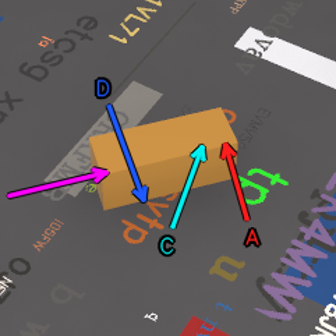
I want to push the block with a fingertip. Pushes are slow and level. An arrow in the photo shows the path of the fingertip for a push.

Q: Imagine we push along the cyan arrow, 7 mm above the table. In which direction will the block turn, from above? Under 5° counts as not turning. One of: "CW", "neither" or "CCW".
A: CCW
